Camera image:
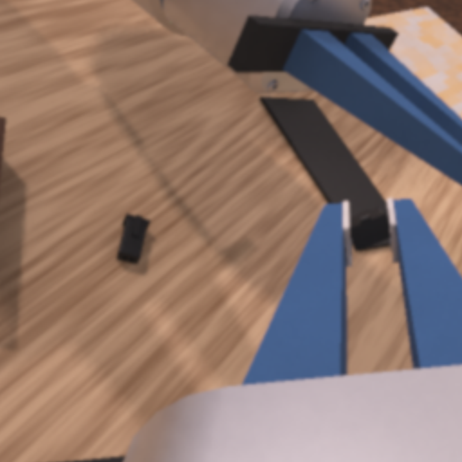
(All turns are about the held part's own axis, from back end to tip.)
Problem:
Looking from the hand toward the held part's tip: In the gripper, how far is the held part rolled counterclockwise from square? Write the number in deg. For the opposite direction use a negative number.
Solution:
18
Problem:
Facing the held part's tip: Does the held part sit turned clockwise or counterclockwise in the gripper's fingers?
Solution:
Clockwise
